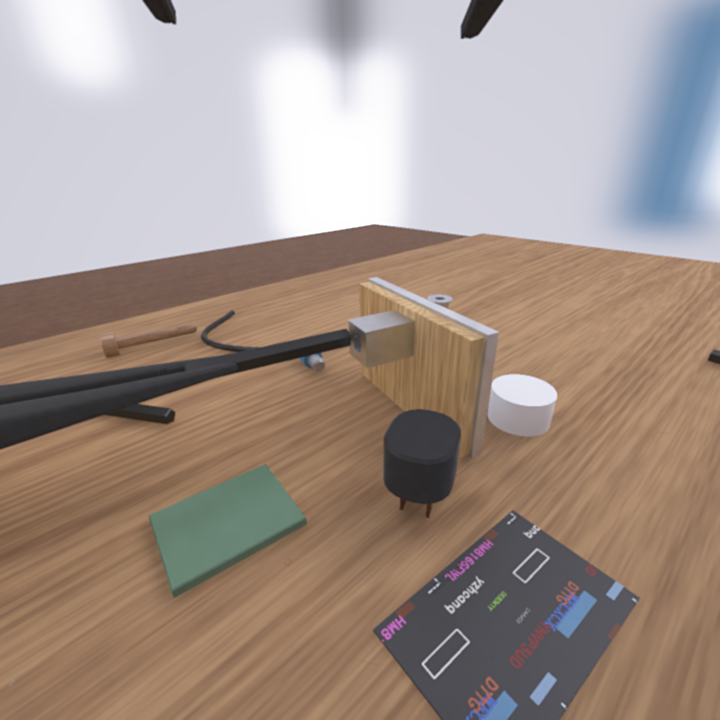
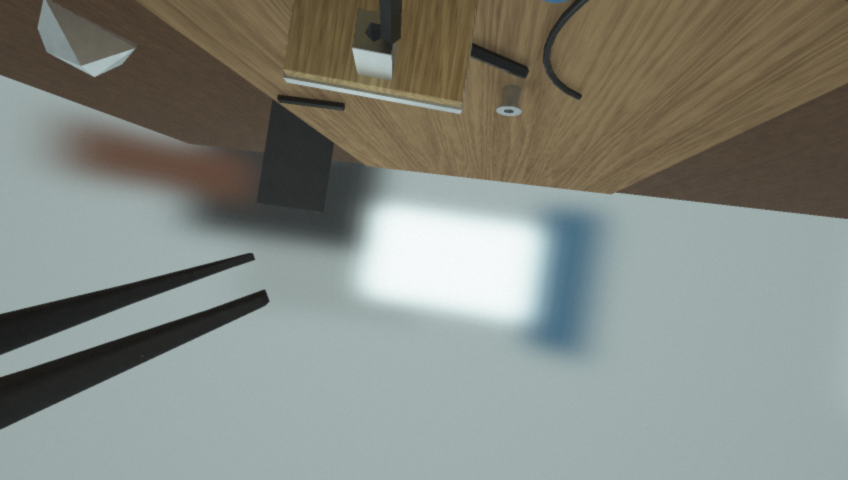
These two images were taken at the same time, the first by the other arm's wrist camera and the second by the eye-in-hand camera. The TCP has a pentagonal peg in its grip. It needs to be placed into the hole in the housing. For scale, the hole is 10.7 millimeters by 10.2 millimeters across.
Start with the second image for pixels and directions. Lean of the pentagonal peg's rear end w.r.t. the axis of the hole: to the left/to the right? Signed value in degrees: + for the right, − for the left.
0
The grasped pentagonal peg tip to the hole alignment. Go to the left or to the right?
Left
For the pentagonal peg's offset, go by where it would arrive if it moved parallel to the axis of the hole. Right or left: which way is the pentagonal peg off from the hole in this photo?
It's off to the right.
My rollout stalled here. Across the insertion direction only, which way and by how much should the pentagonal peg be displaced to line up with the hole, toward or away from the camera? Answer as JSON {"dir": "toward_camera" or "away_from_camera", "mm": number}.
{"dir": "away_from_camera", "mm": 2.8}
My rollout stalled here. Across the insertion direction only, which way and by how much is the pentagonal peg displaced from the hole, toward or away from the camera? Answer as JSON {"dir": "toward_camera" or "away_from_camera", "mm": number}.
{"dir": "toward_camera", "mm": 2.8}
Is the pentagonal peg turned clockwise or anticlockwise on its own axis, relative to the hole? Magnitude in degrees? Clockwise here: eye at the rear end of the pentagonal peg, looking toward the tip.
10 degrees anticlockwise
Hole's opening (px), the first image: (357, 343)
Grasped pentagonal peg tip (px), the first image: (348, 337)
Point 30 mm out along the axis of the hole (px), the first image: (307, 355)
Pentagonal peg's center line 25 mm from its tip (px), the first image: (308, 346)
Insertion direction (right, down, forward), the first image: [0.88, -0.23, 0.41]
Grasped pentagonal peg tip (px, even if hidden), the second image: (391, 35)
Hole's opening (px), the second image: (375, 31)
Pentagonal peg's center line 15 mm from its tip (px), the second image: (390, 19)
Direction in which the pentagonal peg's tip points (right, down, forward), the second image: [-0.08, 0.00, 1.00]
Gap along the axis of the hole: 1.1 mm
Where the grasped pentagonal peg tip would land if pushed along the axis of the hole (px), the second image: (391, 36)
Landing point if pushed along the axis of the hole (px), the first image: (350, 336)
